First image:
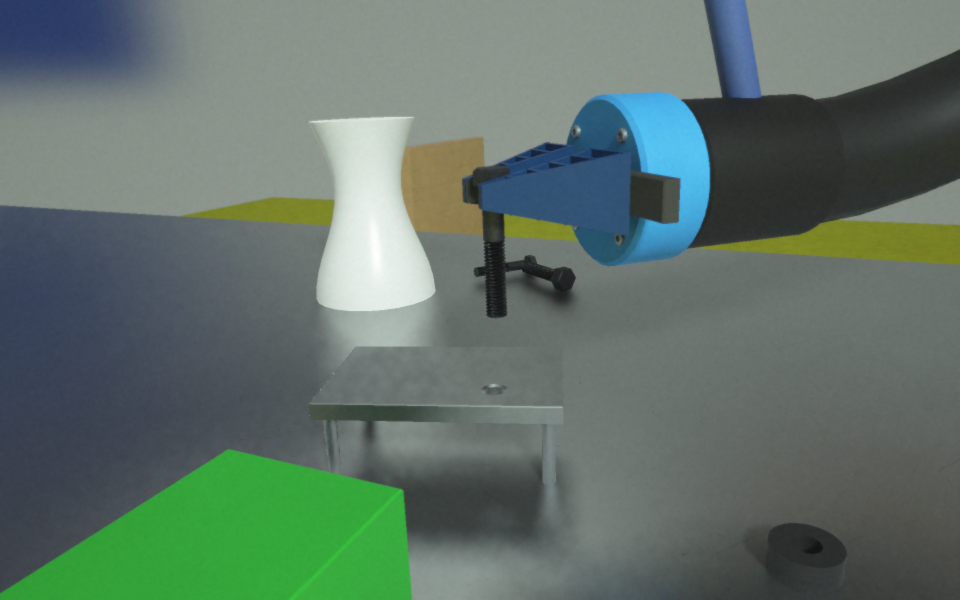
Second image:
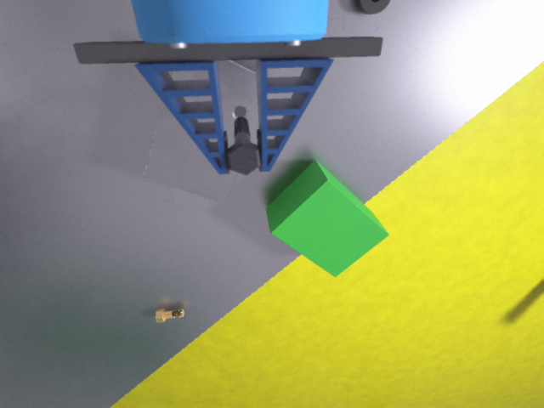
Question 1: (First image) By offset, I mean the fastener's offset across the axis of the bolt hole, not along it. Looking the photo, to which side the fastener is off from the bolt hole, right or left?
Right
